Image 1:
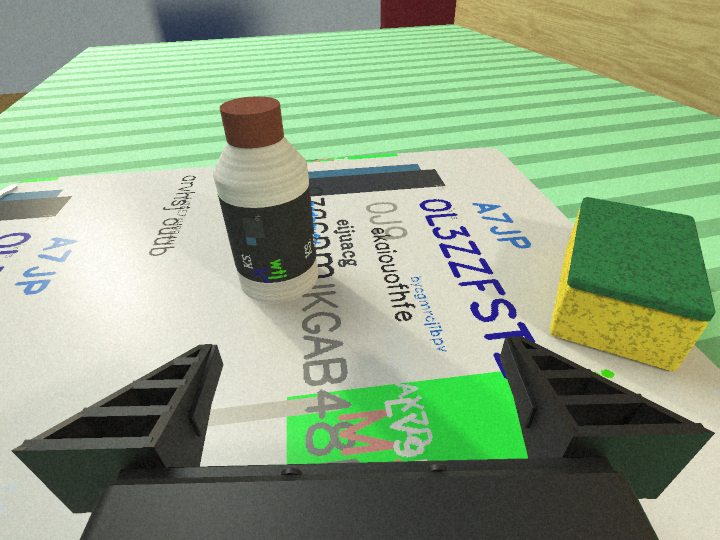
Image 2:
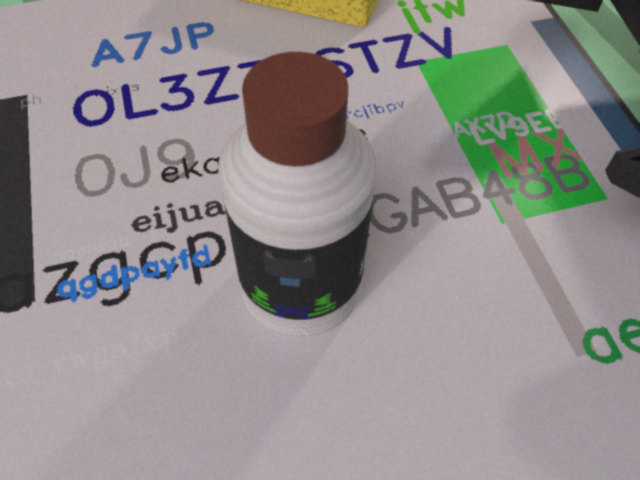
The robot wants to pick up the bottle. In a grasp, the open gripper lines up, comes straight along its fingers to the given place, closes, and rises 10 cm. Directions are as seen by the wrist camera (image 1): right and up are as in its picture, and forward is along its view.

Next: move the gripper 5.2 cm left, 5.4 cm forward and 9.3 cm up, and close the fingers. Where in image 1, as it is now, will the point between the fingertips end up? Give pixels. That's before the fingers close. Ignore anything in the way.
(249, 130)

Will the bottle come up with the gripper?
No.

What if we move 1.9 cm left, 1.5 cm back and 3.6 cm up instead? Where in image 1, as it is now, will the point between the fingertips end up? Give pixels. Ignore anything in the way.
(301, 241)

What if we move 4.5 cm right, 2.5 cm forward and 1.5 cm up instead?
(474, 300)

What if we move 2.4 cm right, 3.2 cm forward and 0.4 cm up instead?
(418, 325)

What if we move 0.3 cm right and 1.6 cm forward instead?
(369, 342)

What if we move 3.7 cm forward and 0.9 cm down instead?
(361, 354)

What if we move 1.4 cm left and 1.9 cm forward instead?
(325, 341)
